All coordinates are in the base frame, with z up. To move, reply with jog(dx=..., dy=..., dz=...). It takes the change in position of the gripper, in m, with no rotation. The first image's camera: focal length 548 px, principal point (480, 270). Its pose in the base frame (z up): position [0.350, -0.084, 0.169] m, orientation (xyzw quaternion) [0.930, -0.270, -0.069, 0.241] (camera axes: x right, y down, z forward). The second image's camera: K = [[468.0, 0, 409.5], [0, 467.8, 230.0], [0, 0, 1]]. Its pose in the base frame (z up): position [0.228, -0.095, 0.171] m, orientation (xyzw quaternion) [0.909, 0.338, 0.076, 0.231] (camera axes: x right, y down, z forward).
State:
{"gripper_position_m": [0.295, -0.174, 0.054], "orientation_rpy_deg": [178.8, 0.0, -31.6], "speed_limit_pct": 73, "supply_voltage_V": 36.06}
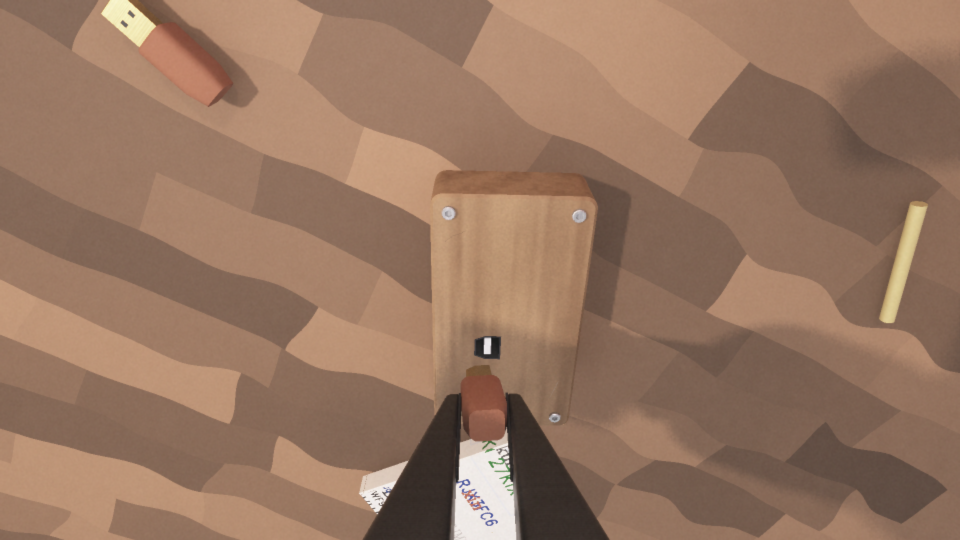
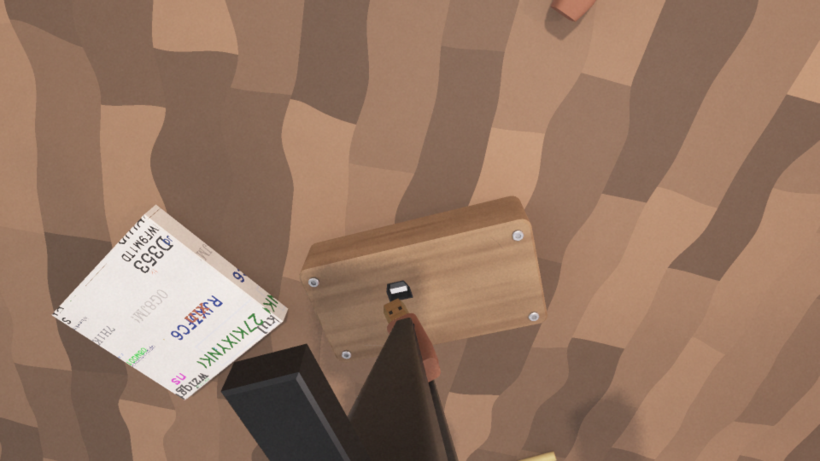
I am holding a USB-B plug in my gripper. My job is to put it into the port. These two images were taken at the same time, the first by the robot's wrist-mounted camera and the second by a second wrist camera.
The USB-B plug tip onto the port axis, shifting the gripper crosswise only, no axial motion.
jog(dx=0.003, dy=-0.002, dz=0.000)
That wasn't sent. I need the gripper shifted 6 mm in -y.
jog(dx=0.000, dy=-0.006, dz=0.000)
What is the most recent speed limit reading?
73%
